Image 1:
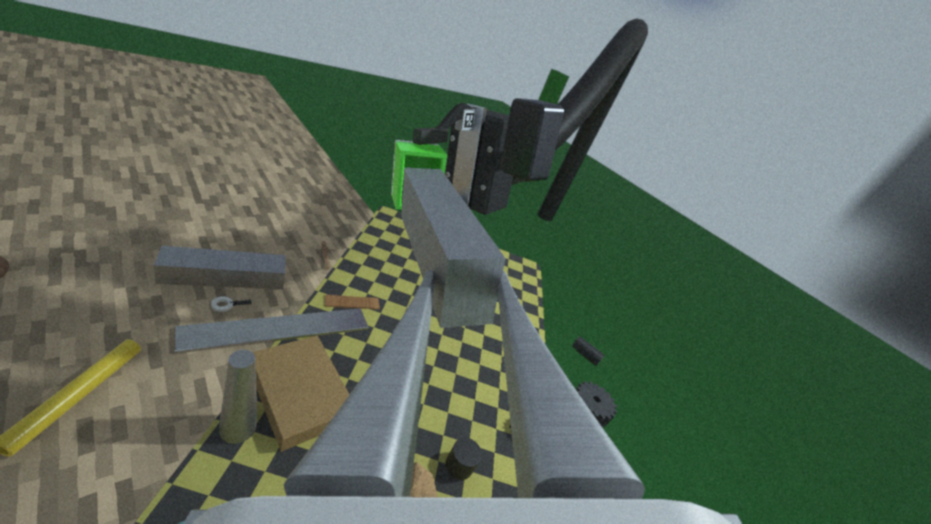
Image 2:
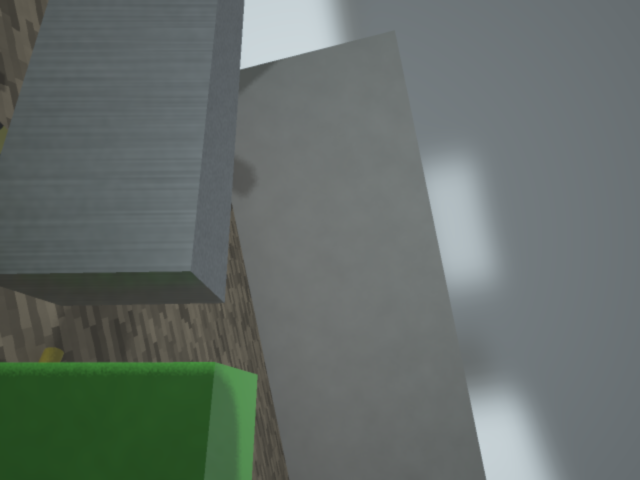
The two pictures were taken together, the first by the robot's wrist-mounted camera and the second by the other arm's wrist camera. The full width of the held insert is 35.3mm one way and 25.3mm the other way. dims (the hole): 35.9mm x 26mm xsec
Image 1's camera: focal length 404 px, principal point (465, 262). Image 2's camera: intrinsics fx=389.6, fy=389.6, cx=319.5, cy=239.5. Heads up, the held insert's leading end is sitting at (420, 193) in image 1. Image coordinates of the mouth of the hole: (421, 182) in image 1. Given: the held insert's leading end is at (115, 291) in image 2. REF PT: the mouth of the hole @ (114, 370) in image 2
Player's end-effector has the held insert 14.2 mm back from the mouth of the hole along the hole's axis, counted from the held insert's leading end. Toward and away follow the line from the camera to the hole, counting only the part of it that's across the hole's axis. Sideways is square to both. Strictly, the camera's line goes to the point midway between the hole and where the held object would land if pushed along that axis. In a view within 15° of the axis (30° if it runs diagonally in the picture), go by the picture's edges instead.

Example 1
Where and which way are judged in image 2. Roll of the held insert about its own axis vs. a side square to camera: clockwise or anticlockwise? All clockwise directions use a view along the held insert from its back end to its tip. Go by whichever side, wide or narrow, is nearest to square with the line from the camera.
Clockwise
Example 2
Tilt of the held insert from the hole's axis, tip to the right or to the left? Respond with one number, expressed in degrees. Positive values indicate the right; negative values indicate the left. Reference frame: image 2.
+2
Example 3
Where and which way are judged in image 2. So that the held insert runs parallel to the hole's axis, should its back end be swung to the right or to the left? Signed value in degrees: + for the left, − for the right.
-2
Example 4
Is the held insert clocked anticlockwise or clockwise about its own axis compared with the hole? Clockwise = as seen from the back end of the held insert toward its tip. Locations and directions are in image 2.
Anticlockwise
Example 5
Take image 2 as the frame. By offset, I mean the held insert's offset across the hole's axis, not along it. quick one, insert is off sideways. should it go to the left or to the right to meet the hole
to the right
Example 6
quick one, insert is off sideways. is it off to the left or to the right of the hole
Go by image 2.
to the left
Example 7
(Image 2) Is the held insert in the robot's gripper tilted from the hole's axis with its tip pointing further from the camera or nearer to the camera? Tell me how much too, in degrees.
0°
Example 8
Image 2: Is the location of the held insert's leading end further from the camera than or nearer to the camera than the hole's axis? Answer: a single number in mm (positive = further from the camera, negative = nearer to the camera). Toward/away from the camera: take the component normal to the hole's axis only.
+4
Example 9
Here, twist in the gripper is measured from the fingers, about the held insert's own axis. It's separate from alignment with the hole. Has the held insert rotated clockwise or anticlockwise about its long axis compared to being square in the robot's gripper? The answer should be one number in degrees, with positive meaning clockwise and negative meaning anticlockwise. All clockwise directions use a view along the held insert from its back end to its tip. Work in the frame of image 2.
+7
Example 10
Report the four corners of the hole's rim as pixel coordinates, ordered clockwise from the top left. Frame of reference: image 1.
(405, 155), (441, 159), (435, 206), (401, 204)
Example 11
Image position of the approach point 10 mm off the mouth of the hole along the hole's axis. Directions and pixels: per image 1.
(423, 186)
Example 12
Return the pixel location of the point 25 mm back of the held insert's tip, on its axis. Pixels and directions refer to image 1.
(427, 207)
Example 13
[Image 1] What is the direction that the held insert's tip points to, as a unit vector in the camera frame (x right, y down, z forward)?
[-0.27, -0.49, 0.83]
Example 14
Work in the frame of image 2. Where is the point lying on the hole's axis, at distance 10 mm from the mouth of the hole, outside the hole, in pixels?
(125, 311)
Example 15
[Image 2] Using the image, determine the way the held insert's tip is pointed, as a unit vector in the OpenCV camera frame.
[0.02, 0.94, -0.35]
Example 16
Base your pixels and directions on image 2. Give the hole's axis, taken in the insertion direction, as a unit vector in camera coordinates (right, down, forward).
[0.00, 0.93, -0.37]
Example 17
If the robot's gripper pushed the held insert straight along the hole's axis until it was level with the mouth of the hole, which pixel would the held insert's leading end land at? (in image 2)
(100, 370)
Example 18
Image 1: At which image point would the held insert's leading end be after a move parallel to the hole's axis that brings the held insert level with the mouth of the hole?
(417, 186)
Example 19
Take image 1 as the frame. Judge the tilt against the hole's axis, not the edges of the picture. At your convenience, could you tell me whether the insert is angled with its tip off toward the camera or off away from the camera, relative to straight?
Toward
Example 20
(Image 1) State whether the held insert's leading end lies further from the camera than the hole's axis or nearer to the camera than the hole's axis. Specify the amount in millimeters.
Further, 2 mm
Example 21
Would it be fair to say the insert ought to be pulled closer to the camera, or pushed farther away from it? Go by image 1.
pulled
